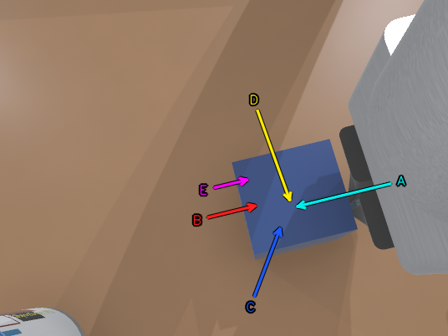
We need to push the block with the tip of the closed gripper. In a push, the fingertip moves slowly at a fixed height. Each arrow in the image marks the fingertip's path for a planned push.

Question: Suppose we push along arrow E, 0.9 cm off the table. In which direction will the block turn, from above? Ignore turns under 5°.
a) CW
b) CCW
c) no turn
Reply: a

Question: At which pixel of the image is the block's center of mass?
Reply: [289, 204]

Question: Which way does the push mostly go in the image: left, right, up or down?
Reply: right

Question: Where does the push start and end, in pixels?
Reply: From [214, 187] to [247, 179]
